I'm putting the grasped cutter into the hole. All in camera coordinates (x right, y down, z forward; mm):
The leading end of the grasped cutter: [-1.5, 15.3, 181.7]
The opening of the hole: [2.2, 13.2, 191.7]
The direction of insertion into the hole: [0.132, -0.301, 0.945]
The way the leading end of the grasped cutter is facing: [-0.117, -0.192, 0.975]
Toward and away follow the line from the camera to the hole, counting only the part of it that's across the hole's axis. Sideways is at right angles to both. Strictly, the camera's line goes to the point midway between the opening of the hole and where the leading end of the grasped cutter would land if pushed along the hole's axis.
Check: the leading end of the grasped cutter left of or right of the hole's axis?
left
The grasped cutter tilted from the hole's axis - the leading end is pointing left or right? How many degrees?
left, 12 degrees
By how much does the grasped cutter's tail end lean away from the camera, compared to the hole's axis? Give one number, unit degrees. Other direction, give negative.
-11
